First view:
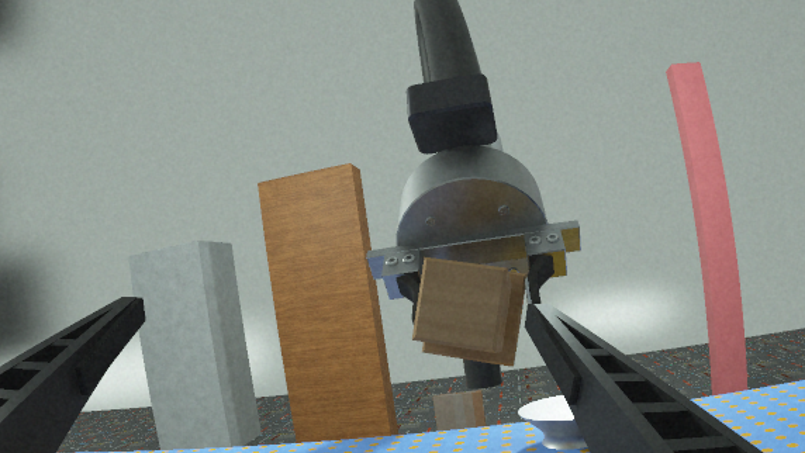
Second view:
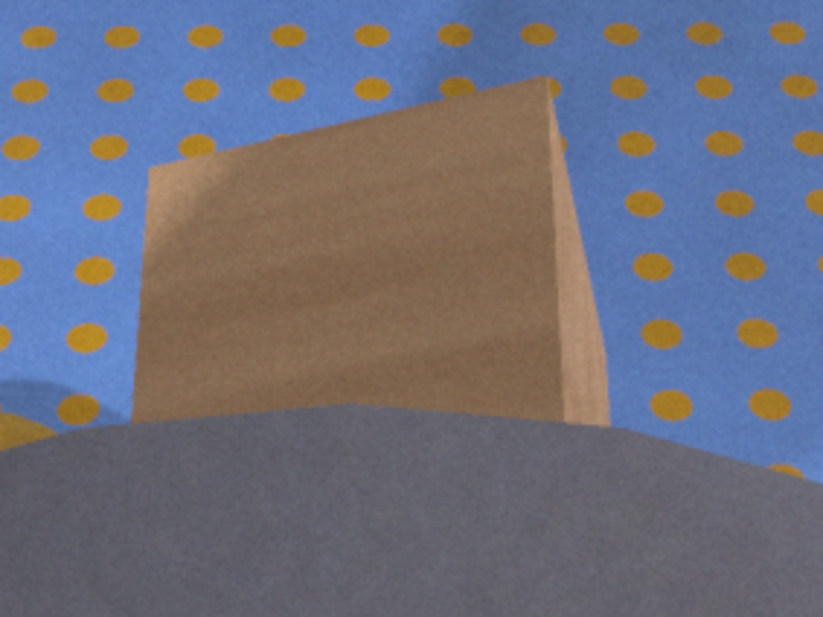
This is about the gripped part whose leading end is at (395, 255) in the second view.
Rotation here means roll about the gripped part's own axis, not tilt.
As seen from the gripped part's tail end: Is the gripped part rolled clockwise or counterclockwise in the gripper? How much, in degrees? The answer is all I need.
counterclockwise, 16 deg
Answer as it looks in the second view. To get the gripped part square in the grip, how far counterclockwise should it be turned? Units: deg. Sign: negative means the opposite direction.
-16
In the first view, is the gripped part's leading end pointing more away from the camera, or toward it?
toward
